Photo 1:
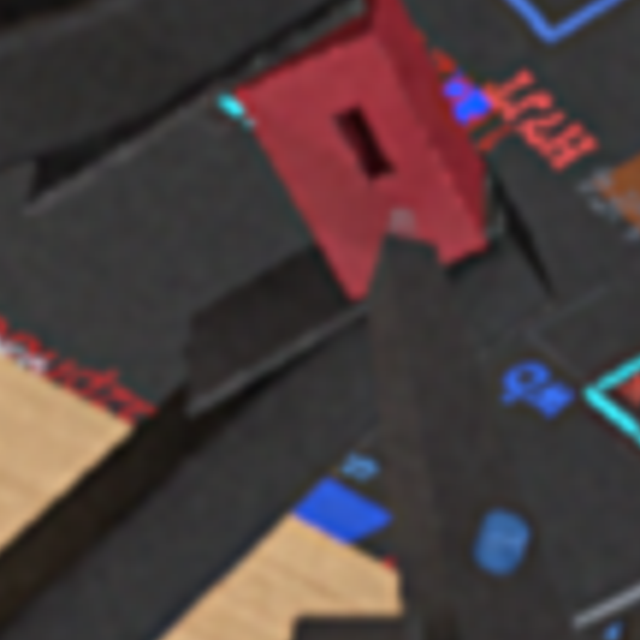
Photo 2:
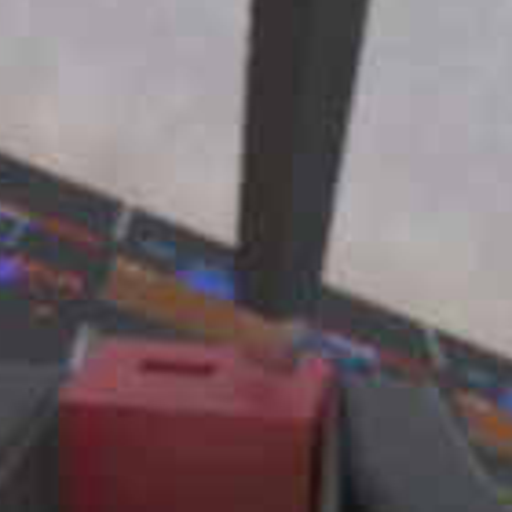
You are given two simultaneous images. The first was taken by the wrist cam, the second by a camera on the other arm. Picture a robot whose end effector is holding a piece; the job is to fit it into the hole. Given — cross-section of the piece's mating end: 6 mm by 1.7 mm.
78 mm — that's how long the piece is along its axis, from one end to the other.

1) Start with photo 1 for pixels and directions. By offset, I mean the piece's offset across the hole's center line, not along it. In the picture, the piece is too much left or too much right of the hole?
Too much right
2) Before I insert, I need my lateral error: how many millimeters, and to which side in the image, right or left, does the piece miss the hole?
3.5 mm, right
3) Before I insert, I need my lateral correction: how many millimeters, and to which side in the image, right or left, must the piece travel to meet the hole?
3.5 mm, left
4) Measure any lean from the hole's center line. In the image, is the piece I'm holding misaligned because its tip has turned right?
No
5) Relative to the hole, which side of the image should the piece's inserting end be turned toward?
Right
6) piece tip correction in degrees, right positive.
9
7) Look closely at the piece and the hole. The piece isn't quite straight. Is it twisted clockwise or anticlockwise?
clockwise
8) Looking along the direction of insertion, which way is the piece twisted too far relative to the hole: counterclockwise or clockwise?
clockwise
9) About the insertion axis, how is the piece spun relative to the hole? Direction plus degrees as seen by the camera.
CW 42°
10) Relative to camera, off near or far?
Far
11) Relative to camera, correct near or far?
Near
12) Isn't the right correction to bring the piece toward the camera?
Yes
